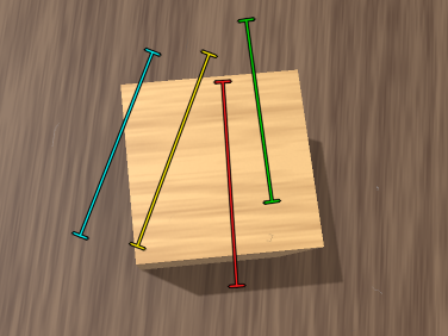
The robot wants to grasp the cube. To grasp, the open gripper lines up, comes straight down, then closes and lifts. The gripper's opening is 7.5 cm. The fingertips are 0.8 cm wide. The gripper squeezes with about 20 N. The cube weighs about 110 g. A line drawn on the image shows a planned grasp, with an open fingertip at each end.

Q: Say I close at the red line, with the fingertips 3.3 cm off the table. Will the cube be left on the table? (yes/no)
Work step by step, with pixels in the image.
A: Open fingertips: (222, 81) and (236, 285)
Way in: clear.
The fingers overlap it by 2.4 cm from their tips.
Width at the pads: 5.7 cm
Once gripped, the pads press on it head-on.
Weight: about 110 g
Center of mass: (209, 181), 0.7 cm horizontally from the middle of where it's gripped
The pads can hold that.
Answer: no
